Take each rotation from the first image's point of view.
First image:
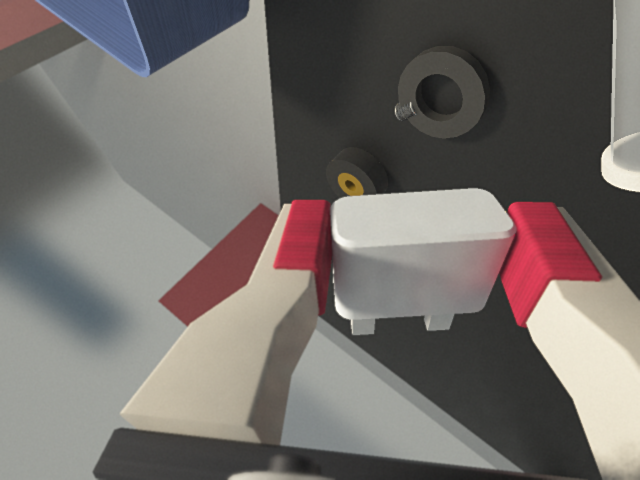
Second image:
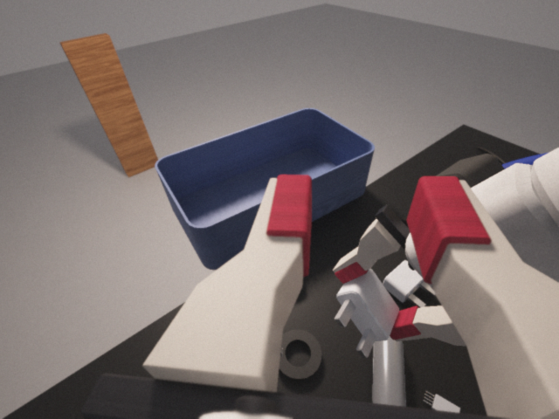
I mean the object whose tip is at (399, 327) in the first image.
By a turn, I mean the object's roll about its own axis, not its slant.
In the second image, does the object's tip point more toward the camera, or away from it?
Toward
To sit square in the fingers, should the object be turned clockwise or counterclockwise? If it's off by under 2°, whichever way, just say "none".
Clockwise
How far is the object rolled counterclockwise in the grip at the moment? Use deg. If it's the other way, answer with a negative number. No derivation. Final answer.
8.6
